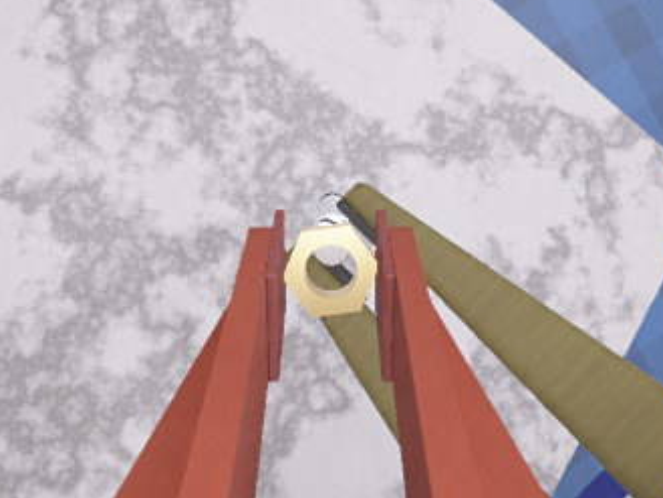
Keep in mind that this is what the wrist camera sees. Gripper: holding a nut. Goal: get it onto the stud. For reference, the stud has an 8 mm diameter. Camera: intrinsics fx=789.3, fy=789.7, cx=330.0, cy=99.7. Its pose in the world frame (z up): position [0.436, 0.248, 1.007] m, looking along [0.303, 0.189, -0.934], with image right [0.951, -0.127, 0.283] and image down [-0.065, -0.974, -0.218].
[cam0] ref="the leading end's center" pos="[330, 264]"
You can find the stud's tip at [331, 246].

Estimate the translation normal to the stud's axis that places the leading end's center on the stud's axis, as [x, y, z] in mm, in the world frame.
[-0.1, -0.6, -0.1]
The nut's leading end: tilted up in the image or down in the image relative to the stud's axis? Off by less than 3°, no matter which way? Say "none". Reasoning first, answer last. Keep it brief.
Leading end at [330, 264]
10 mm back along its center line: [330, 275]
If it were straight, that would be at [330, 275]
The difference has a component of 0.0 px down in the image
At about 6.86 px/mm, that's 0.0 / 6.86 = 0.0 mm
Its tail end leans asin(0.0 / 10) = 0° that way
Answer: none
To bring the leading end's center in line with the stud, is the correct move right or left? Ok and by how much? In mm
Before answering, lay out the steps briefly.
Leading end at [330, 264], stud at [331, 246]
Gap along the axis ≈ 28.4 mm
Pushed straight on, it lands at [331, 242]
Its miss has a component of 0.2 px right
Scale that way ≈ 5.1 px/mm
Offset = 0.2 / 5.1 = 0.0 mm
Answer: 0.0 mm
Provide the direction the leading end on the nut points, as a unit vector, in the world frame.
[0.30, 0.13, -0.95]
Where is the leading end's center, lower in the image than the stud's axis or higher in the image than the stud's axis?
higher
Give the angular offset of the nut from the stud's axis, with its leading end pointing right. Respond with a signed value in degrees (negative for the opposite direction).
0
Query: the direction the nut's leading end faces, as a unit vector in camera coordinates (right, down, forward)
[0.00, 0.06, 1.00]
